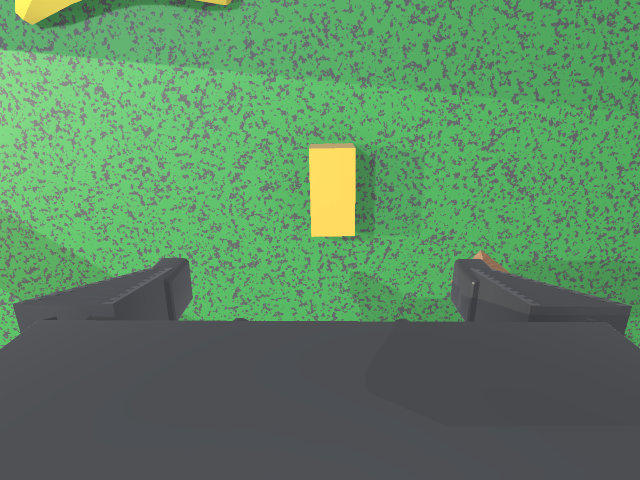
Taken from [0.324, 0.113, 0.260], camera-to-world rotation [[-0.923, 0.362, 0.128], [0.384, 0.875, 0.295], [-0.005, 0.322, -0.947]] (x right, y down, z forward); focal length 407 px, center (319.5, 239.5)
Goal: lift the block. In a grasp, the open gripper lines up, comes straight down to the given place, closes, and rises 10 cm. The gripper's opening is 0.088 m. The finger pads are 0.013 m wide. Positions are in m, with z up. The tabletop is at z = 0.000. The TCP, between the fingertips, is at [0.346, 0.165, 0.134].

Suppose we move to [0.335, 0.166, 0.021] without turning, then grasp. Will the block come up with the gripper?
Yes.

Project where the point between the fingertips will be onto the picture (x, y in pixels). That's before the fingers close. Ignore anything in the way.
[338, 195]

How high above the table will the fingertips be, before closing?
0.021 m
